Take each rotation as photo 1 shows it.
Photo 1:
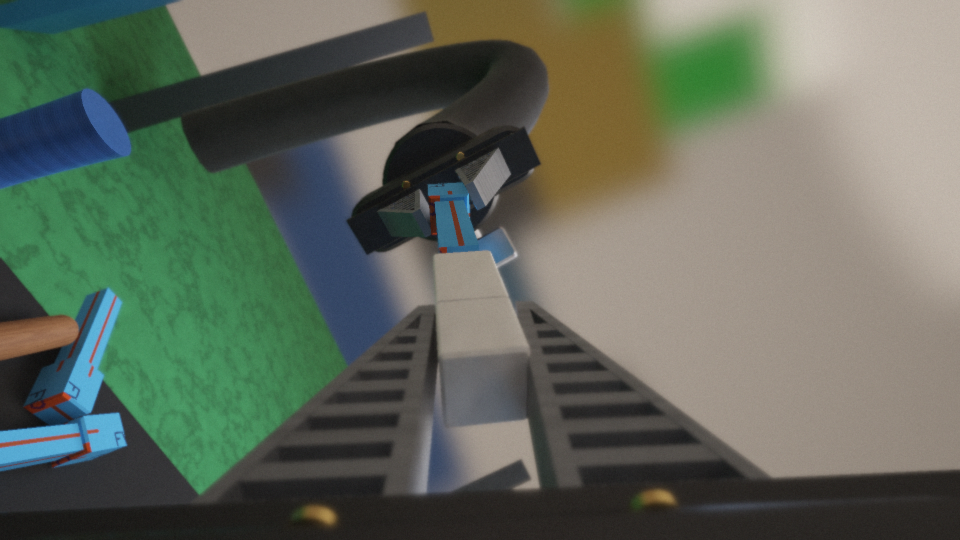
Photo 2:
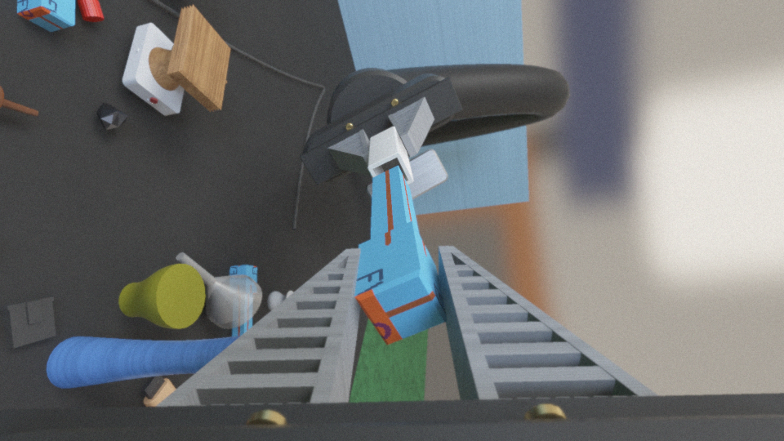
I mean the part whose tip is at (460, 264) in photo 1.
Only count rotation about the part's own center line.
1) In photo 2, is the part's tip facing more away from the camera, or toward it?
Away
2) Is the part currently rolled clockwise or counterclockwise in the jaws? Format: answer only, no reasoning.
Clockwise
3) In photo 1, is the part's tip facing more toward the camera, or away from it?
Toward
